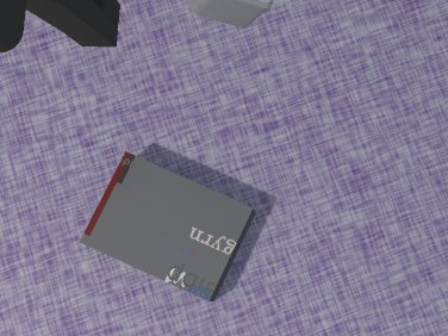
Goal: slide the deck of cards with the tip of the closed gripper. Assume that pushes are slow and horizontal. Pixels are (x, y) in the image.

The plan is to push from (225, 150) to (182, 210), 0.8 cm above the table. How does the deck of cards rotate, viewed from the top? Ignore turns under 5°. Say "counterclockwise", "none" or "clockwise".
none

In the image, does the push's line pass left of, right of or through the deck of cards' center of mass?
Through it

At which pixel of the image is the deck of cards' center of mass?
(170, 226)

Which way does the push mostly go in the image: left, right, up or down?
down
